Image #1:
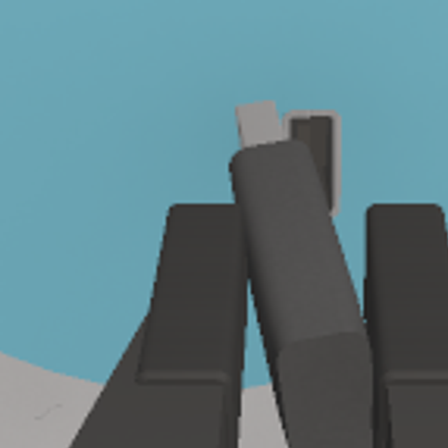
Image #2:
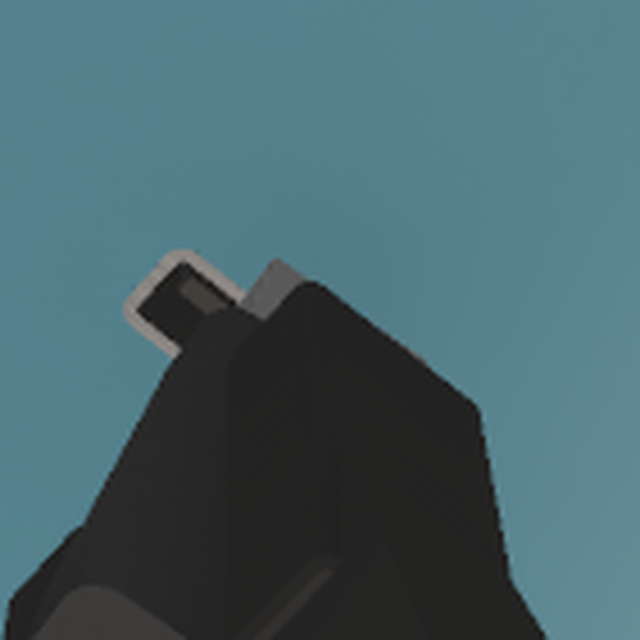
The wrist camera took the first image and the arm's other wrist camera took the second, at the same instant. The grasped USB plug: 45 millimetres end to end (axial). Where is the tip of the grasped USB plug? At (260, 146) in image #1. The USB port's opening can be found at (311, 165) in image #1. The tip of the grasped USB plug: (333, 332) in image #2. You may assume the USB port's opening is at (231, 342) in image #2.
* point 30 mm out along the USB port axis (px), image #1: (328, 300)
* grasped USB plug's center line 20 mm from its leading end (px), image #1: (287, 246)
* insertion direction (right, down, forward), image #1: [-0.05, -0.43, 0.90]
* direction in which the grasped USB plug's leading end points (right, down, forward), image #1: [-0.16, -0.51, 0.85]
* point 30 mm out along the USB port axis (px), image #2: (192, 565)
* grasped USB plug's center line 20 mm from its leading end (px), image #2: (270, 478)
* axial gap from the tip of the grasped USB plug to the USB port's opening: 2.6 mm
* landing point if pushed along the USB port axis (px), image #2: (334, 315)
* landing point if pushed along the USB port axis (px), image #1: (259, 136)

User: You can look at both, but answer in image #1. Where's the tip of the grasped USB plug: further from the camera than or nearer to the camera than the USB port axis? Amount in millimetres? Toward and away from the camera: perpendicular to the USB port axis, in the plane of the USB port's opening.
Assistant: 4.3 mm nearer

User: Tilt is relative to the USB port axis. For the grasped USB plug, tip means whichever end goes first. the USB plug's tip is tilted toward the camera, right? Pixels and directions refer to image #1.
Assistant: yes

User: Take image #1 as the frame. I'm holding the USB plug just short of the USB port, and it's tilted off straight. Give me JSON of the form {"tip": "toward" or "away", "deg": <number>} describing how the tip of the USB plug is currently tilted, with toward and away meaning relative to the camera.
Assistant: {"tip": "toward", "deg": 6}

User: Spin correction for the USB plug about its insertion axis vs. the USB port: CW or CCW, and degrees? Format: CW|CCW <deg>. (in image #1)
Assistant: CW 7

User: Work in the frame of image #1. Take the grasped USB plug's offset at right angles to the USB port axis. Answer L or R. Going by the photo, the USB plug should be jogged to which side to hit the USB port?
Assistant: R

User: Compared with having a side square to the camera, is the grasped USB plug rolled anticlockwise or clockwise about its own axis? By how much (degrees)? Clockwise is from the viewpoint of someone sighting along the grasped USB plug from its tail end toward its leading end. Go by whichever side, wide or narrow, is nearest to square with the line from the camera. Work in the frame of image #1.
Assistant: 6 degrees clockwise

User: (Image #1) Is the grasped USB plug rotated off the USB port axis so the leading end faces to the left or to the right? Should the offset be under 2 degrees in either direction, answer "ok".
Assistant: left

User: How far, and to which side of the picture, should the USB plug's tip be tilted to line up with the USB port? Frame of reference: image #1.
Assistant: 6° to the right

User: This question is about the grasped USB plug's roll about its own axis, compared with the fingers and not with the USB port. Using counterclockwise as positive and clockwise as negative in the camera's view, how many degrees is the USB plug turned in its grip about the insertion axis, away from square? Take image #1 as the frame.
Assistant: +6°

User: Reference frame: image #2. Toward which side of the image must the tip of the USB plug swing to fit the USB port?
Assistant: Left

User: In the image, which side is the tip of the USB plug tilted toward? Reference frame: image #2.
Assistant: Right
